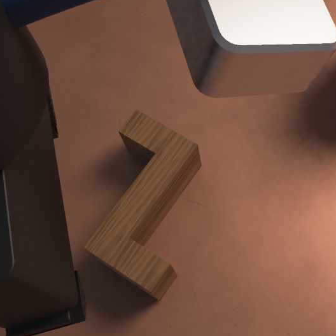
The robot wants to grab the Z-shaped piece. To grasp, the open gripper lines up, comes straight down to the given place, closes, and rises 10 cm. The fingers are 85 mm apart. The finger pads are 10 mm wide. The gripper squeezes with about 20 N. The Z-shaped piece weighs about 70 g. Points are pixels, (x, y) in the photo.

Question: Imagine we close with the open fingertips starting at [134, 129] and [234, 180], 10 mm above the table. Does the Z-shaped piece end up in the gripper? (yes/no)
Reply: yes
